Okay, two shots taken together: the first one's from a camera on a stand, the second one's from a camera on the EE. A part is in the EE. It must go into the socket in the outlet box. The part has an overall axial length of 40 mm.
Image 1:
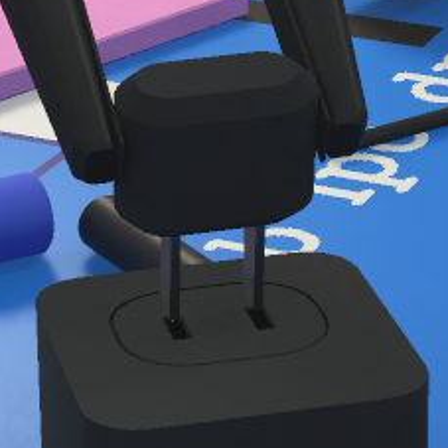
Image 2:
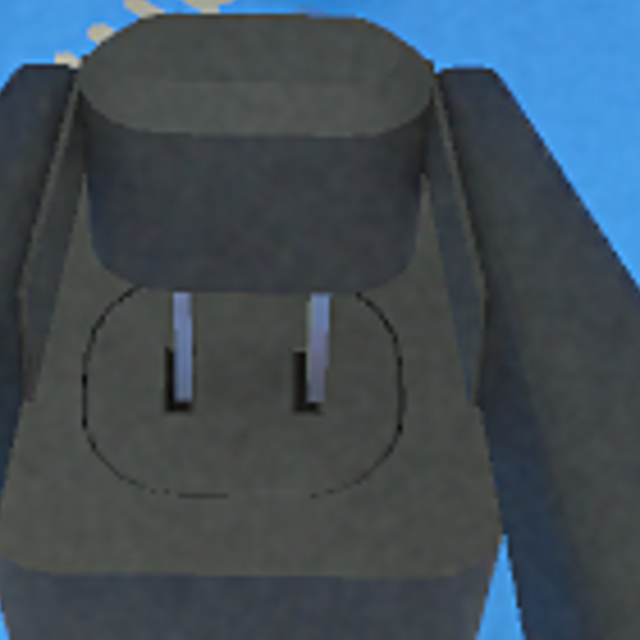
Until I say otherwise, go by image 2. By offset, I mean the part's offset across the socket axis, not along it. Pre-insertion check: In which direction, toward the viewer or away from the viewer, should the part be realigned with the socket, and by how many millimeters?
Away from the viewer, 1.5 mm
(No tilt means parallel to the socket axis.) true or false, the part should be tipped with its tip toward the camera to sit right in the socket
false
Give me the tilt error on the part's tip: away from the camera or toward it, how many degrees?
Toward the camera, 10°
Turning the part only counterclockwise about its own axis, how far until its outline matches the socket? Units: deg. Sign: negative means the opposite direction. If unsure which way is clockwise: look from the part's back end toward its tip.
0
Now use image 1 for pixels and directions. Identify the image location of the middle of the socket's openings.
[218, 322]
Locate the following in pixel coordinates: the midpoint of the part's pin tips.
[211, 304]
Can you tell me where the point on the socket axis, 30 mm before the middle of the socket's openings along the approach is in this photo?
[215, 136]
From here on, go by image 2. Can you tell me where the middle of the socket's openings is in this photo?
[242, 379]
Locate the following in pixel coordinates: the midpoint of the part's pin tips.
[250, 380]
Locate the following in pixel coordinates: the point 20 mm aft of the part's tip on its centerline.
[253, 229]
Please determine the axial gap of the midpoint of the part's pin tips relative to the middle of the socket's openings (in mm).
2.3
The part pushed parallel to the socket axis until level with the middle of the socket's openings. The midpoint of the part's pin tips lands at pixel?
[250, 392]
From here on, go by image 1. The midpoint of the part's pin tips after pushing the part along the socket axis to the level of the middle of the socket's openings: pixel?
[211, 318]
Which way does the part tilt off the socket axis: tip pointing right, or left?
left
